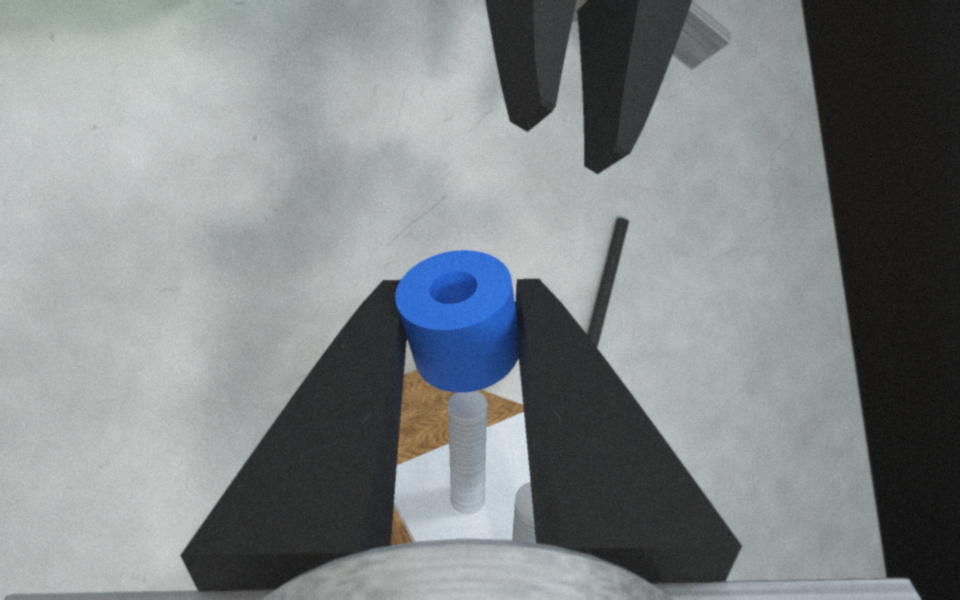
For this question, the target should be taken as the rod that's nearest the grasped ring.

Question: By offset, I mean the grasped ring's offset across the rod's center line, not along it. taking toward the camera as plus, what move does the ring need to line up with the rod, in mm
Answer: +1.7 mm
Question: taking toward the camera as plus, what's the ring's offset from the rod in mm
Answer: -1.7 mm
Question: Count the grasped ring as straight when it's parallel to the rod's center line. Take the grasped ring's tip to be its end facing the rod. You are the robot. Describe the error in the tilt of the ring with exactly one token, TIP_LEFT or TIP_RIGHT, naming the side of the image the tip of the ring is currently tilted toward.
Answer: TIP_RIGHT
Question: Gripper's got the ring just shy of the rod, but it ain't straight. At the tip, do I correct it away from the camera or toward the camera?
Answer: Toward
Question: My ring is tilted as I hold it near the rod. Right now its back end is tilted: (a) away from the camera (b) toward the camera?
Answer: b
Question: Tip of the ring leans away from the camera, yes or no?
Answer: Yes
